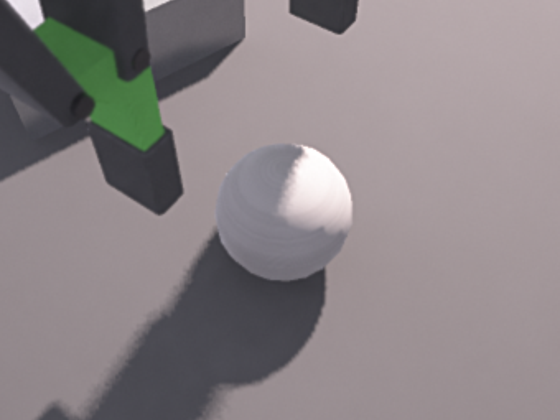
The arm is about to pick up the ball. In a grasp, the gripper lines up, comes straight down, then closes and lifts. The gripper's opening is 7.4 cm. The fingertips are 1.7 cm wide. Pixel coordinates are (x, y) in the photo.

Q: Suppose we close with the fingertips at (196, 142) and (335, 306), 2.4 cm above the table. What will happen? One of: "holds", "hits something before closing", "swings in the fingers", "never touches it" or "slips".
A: holds
